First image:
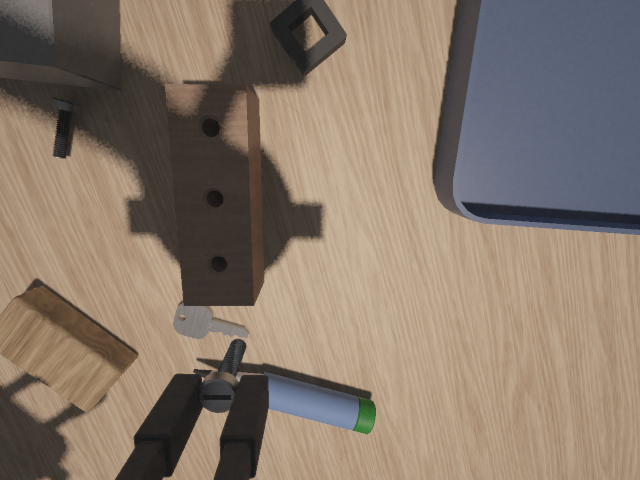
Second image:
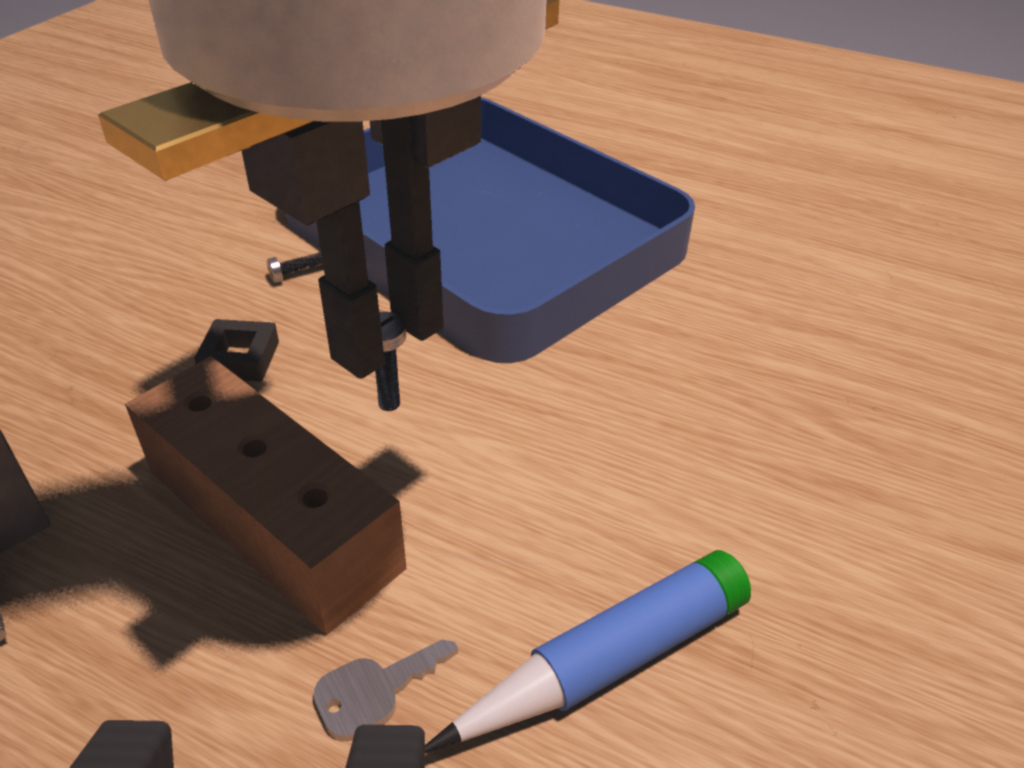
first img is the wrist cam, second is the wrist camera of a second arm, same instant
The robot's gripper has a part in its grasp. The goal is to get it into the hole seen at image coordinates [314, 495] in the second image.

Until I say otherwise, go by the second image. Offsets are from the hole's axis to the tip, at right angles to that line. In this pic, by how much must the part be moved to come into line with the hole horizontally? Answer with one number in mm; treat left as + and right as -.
+24.1 mm

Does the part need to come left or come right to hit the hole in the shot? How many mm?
Left, 24.1 mm

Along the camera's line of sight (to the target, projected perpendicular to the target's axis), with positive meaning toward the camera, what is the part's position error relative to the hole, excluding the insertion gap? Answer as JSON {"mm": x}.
{"mm": 6.1}

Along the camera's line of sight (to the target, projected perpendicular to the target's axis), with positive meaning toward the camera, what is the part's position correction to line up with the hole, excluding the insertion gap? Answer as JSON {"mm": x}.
{"mm": -6.1}

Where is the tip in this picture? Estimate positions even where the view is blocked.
(389, 404)

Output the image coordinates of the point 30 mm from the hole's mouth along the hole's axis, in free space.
(299, 423)

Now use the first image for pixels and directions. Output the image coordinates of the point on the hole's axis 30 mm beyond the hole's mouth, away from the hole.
(195, 288)

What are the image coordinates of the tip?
(238, 345)

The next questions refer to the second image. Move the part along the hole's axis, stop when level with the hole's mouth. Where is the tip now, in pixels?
(399, 496)

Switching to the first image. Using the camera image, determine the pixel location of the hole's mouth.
(218, 264)

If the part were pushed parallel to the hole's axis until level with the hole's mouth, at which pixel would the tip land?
(256, 303)

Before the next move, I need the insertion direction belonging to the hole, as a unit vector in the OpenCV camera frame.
[-0.01, -0.22, 0.97]

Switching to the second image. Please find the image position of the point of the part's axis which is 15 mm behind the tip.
(385, 362)

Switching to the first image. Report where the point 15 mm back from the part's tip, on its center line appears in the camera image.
(228, 370)

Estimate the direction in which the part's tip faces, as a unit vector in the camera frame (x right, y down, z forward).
[-0.01, -0.24, 0.97]

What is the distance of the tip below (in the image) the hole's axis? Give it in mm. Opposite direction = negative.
+18.7

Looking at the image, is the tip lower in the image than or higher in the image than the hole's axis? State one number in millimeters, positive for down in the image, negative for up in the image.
+18.7
